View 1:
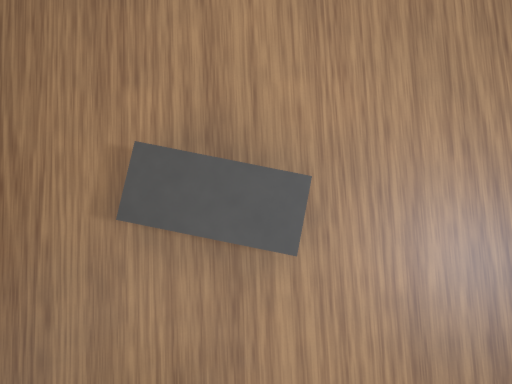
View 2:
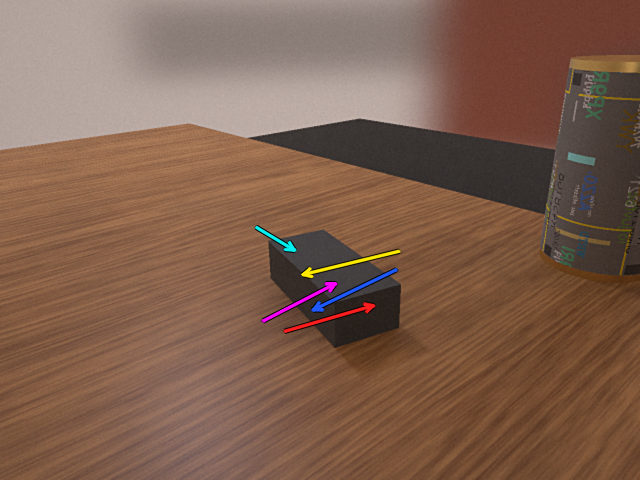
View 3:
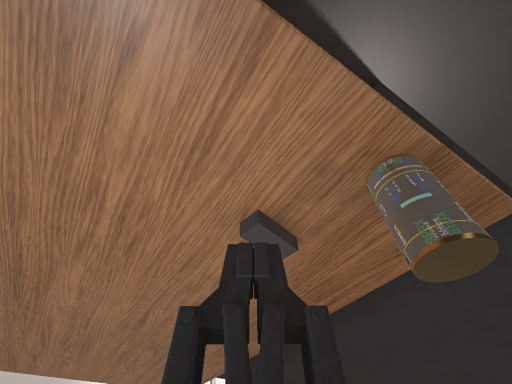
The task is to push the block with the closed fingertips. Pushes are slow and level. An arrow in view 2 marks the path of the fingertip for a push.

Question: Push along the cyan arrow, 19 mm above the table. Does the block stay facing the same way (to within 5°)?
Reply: Yes.
